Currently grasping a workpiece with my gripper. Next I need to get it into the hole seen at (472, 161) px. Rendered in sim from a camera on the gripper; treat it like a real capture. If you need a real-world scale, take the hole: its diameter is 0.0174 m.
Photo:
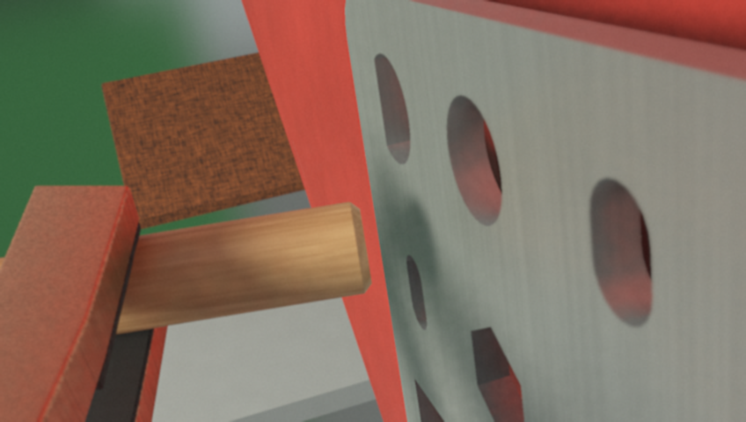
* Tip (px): (365, 246)
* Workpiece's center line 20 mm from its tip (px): (240, 266)
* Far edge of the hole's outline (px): (452, 168)
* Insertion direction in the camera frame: [0.94, -0.24, 0.23]
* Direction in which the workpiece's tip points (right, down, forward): [0.99, -0.16, 0.02]
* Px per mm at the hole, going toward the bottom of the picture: 7.7
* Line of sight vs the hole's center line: 70 degrees
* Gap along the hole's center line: 10.6 mm
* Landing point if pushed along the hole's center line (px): (428, 229)

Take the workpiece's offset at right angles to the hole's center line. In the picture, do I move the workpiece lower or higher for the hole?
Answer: Move it higher in the picture.

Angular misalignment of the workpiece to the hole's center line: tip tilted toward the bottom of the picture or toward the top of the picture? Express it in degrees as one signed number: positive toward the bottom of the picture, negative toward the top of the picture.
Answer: 5

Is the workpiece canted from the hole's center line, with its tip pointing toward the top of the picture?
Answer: No

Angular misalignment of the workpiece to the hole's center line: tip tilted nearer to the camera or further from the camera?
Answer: Nearer

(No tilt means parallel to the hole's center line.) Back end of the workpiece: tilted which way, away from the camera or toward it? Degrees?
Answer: Away from the camera, 12°

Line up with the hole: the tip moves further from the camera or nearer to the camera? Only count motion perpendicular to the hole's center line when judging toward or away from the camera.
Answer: Nearer

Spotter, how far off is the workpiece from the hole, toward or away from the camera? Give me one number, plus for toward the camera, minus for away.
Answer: -27.1 mm
